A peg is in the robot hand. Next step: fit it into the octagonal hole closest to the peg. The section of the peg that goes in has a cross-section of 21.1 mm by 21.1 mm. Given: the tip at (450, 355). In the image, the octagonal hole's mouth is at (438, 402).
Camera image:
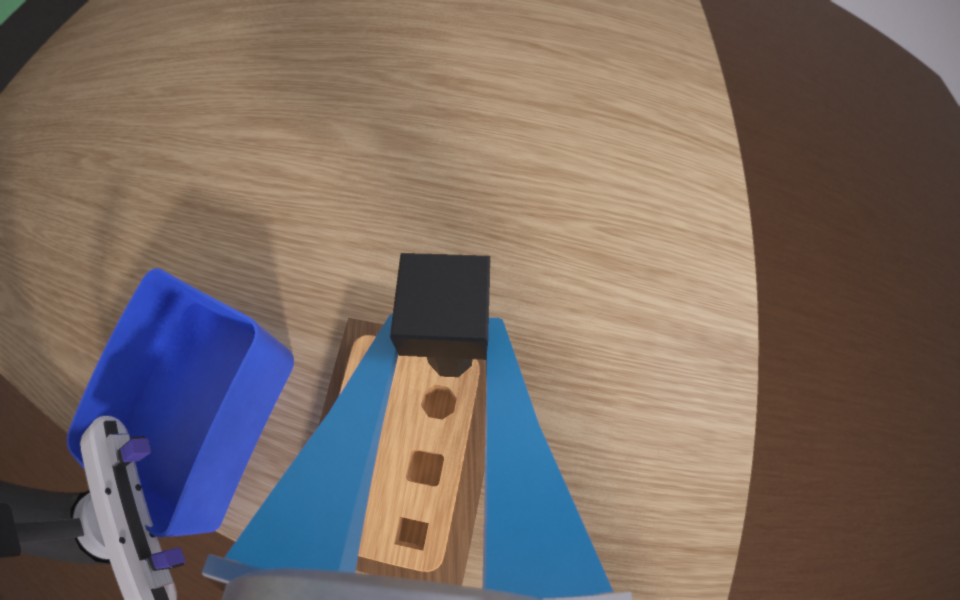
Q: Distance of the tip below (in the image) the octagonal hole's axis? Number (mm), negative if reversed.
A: -7.6
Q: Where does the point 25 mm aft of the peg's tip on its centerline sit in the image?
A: (448, 339)
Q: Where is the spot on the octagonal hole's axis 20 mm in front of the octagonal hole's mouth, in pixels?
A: (436, 396)
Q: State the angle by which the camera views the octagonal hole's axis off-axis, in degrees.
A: 11
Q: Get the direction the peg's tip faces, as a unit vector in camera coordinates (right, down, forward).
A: [0.00, 0.42, 0.91]
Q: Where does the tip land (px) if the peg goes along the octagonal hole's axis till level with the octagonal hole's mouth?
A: (455, 391)
